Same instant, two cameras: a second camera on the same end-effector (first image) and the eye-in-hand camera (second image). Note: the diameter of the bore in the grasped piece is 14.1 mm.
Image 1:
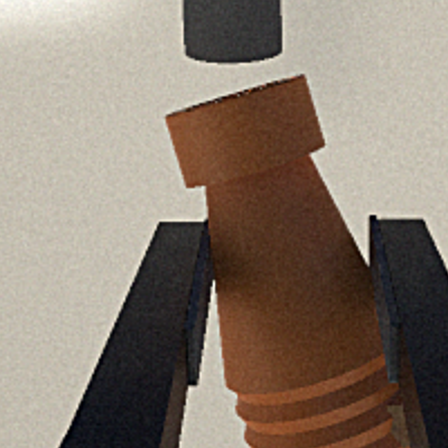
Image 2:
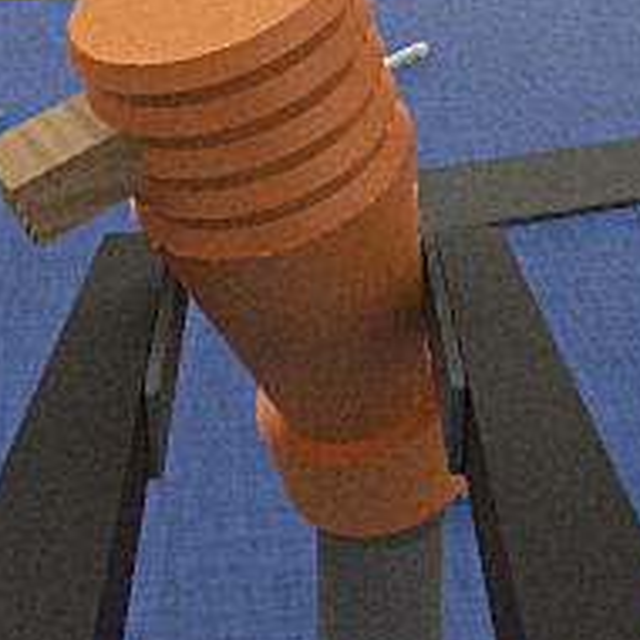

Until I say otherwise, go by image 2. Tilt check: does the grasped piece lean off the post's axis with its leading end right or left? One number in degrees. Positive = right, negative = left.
+14.9
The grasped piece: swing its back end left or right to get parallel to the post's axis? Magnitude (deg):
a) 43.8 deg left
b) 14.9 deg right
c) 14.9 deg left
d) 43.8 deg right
b
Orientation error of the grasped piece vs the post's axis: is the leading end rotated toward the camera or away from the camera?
Away
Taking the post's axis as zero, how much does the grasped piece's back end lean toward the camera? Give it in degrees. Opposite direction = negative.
+15.2
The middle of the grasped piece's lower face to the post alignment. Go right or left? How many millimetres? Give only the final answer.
Left, 0.1 mm
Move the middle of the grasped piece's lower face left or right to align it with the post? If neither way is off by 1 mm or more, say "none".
none
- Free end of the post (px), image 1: (233, 51)
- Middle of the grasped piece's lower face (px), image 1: (234, 94)
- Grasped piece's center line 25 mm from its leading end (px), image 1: (286, 269)
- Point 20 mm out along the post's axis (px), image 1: (237, 190)
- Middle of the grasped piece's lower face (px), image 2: (381, 457)
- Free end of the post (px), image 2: (380, 509)
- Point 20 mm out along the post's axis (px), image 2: (381, 330)
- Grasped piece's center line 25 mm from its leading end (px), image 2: (311, 269)
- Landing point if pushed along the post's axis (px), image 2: (381, 510)
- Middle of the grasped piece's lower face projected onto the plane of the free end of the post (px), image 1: (233, 51)
